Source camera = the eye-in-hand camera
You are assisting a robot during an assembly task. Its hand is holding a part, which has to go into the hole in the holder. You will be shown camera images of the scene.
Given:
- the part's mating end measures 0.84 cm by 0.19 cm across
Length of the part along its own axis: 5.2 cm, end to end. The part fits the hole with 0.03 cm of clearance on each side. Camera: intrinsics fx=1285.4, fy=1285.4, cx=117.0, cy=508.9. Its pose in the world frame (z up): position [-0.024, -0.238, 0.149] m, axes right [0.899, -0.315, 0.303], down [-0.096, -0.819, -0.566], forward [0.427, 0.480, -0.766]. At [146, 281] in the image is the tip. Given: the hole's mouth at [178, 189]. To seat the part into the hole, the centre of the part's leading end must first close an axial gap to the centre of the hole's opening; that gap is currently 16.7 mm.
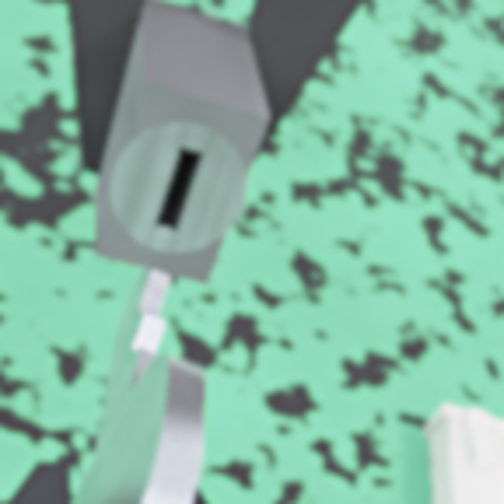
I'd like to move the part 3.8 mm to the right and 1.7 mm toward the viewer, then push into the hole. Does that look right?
No. Swing the part's rear end 5° to the right, pivoting on its tip. Turn it 9° anticlockwise, as seen from its rear end. Then make that move, and push it straight in.

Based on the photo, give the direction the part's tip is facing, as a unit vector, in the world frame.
[0.47, 0.84, -0.26]

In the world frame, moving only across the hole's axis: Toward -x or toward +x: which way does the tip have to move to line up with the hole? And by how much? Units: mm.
+x, 2.9 mm

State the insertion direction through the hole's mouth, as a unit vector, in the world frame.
[0.39, 0.88, -0.26]

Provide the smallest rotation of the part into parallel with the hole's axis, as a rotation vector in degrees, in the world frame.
[0, 1, 5]

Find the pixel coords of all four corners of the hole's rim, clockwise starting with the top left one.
[180, 146], [203, 152], [176, 230], [154, 224]

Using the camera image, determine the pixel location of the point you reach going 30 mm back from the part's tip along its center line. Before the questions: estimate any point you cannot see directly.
[120, 457]

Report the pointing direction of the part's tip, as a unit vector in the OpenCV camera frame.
[0.08, -0.59, 0.80]

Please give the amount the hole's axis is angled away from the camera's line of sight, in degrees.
24°

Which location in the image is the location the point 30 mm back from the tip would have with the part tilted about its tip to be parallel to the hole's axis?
[154, 465]

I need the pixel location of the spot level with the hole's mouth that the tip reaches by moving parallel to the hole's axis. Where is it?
[143, 207]
